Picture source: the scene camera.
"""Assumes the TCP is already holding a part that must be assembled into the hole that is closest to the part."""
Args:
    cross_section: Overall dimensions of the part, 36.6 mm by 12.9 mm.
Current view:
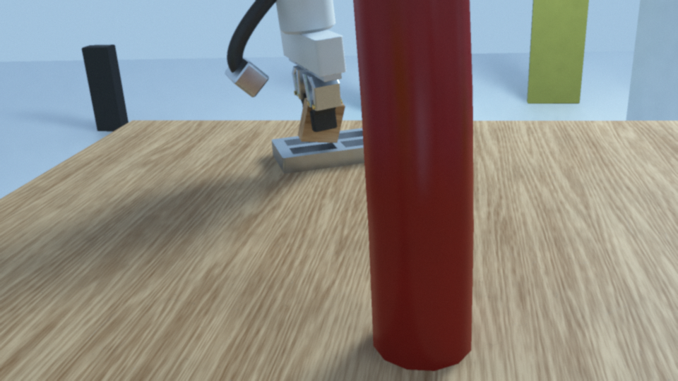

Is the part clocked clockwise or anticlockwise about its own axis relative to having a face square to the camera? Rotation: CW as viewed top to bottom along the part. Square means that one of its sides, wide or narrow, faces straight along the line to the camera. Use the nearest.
anticlockwise
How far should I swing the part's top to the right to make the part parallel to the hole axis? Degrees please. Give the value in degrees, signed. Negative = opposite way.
-13.8
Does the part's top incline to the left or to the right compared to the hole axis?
right
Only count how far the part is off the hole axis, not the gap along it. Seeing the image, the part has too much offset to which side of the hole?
The right
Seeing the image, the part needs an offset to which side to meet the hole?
The left
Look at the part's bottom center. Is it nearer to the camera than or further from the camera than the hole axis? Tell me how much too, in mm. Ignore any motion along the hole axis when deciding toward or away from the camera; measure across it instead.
Hard to tell from this view: probably between 4.0 mm nearer and 9.0 mm further. A closer look or another angle would help.
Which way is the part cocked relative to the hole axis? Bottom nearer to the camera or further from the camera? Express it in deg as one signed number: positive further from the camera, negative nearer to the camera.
+8.8
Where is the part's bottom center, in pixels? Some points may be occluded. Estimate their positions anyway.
(317, 139)
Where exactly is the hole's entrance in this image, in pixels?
(313, 148)
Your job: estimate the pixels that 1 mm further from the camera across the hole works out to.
0.3
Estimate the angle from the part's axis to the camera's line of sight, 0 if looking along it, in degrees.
64.8°
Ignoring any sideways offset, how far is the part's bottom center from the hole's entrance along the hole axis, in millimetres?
8.2 mm
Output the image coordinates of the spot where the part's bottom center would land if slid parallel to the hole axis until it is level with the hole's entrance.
(317, 147)
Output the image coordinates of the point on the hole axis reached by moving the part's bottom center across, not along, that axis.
(312, 140)
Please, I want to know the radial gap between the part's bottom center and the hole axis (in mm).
4.5 mm
